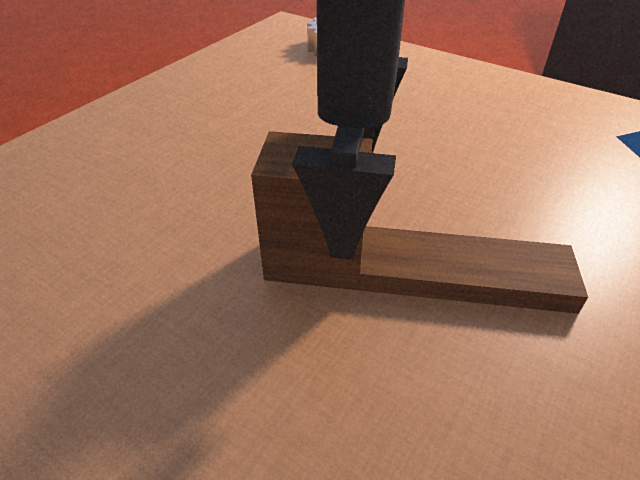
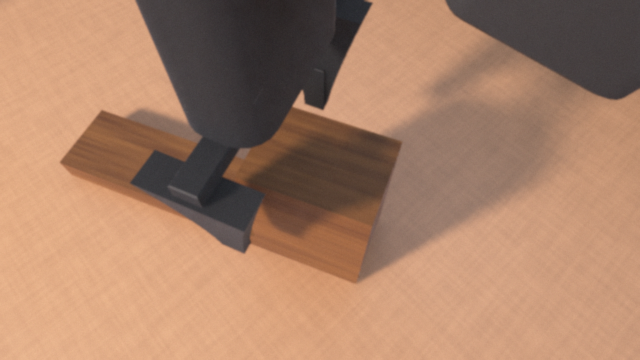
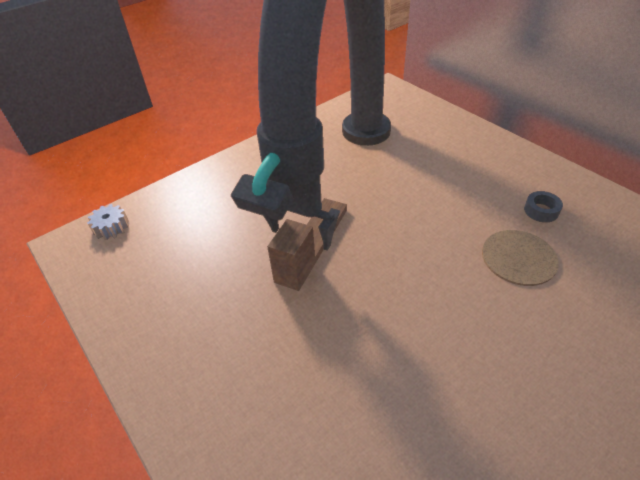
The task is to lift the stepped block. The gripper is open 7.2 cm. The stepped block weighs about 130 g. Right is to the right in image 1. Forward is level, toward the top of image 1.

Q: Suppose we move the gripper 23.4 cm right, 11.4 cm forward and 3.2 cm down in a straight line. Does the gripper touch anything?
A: No
